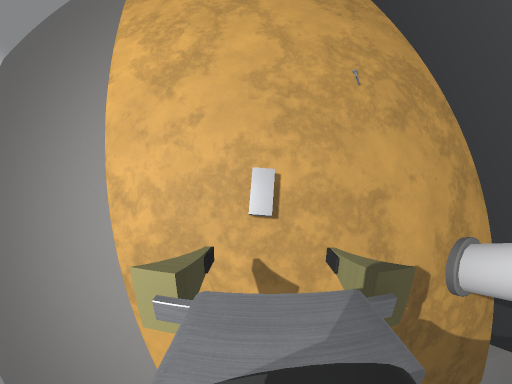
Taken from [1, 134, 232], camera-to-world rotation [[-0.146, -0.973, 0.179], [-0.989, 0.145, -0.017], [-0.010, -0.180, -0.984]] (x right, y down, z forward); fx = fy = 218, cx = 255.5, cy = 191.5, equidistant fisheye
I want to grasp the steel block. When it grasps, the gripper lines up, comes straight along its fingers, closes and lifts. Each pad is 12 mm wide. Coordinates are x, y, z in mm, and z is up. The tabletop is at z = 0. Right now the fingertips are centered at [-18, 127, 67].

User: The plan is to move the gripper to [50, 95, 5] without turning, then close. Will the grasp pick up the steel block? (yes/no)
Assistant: yes

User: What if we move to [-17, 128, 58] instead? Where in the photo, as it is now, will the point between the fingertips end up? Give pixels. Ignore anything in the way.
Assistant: [267, 253]

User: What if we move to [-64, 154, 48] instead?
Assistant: [245, 308]

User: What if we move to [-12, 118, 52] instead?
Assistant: [279, 244]

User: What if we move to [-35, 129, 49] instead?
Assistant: [269, 272]

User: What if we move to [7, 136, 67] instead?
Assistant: [254, 224]

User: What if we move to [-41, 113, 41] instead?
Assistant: [288, 275]

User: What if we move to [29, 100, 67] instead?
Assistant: [296, 189]

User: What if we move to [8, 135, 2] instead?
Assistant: [256, 225]
